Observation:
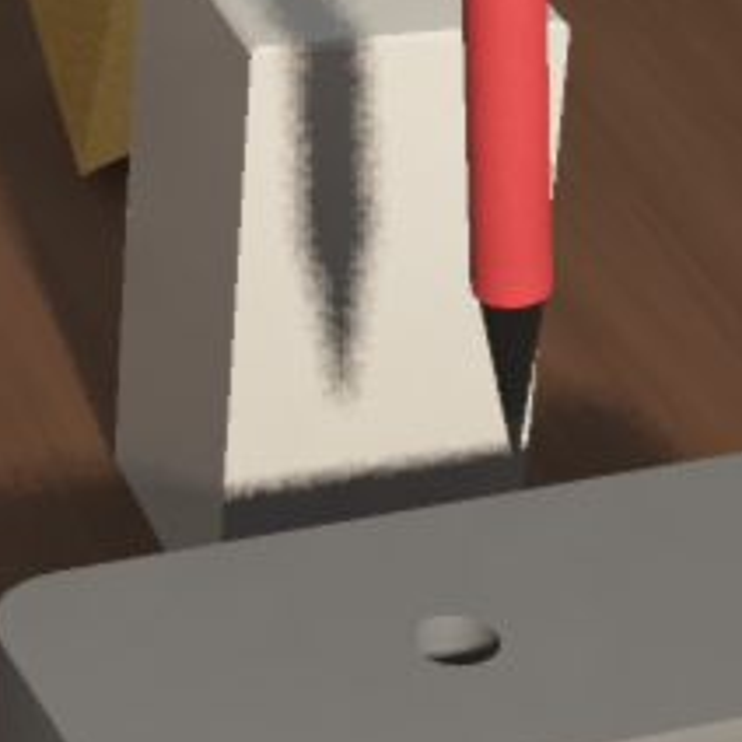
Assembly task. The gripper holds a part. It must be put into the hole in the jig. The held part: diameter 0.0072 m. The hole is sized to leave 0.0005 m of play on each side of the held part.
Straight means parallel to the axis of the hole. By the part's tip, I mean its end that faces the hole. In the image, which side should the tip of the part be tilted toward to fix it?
Left
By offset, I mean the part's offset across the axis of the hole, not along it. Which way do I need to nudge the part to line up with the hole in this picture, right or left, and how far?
Left, 3.7 mm
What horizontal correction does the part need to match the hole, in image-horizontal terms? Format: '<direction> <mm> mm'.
left 3.7 mm
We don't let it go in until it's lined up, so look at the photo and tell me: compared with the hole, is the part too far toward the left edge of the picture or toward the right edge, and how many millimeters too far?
Toward the right edge, 3.7 mm
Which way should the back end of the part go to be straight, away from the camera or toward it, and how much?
Away from the camera, 2 degrees.
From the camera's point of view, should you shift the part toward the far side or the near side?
The near side
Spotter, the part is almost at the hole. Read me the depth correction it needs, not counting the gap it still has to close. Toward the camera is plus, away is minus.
+3.3 mm
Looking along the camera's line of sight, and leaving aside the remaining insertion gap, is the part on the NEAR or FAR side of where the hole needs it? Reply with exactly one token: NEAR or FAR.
FAR
